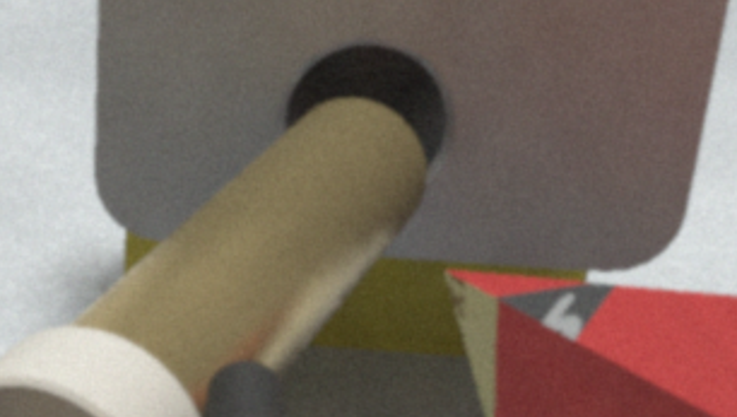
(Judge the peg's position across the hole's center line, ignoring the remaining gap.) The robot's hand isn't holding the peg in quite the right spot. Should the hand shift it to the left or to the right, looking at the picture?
It should shift it to the right.
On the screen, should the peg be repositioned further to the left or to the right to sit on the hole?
It should be repositioned further to the right.
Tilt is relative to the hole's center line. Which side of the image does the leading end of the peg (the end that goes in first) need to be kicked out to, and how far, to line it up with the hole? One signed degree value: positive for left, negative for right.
18°
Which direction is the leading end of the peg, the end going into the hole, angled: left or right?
right
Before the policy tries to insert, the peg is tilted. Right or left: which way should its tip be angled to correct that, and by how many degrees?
Left, 18 degrees
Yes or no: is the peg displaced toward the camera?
No
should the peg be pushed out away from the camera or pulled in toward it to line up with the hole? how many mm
pulled in toward the camera, 2 mm
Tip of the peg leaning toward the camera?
No
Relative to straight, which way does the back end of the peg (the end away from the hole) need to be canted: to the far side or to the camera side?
Far side
